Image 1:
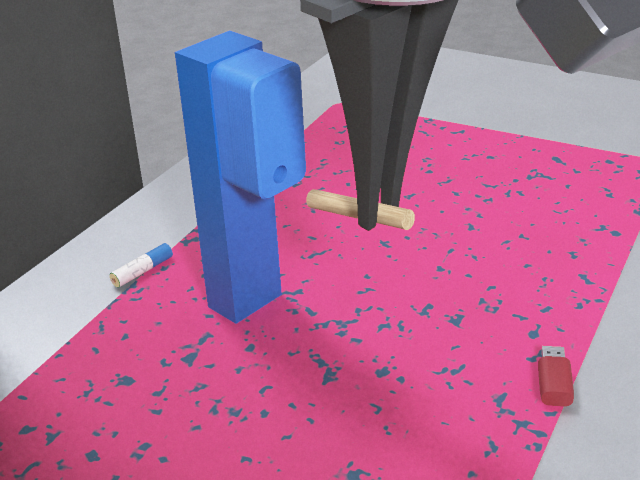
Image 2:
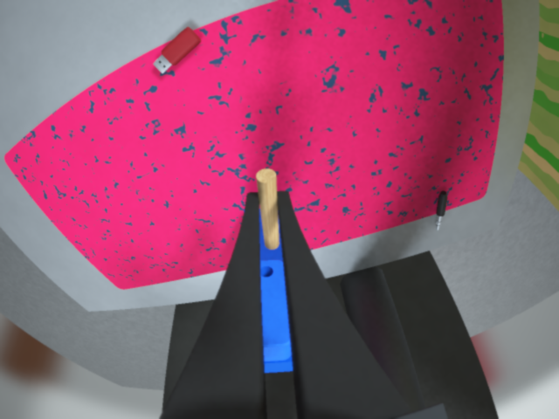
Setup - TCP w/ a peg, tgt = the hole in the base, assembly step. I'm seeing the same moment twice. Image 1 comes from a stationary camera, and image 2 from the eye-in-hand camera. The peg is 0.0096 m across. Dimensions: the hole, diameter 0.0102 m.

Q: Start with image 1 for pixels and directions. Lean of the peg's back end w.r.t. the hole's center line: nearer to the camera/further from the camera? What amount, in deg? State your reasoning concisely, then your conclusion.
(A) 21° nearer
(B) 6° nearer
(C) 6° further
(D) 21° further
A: Tip at (312, 198)
50 mm back along its center line: (388, 215)
If it were straight, that would be at (388, 233)
The difference has a component of 5.6 px nearer to the camera
At about 1.15 px/mm, that's 5.6 / 1.15 = 4.9 mm
Its back end leans asin(4.9 / 50) = 6° that way, so its tip points further from the camera
=> B

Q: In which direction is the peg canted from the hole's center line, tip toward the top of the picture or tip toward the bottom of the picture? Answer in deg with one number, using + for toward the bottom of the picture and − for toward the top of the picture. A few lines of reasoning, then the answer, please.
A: Tip at (312, 198)
50 mm back along its center line: (388, 215)
If it were straight, that would be at (388, 233)
The difference has a component of 16.0 px toward the top of the picture
At about 2.11 px/mm, that's 16.0 / 2.11 = 7.6 mm
Its back end leans asin(7.6 / 50) = 9° that way, so its tip points toward the bottom of the picture
=> 9

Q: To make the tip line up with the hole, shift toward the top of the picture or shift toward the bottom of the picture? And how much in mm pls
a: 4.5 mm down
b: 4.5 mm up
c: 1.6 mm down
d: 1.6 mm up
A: b
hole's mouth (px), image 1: (280, 174)
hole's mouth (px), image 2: (266, 271)
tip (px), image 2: (271, 243)
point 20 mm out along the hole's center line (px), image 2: (264, 254)
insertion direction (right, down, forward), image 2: [0.01, 0.77, 0.64]
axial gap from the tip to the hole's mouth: 28.8 mm
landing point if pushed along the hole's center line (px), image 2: (273, 269)
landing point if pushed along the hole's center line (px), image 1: (273, 180)

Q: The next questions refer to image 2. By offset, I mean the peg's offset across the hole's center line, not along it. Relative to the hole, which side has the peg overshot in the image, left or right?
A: Right

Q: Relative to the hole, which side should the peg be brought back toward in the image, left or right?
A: Left
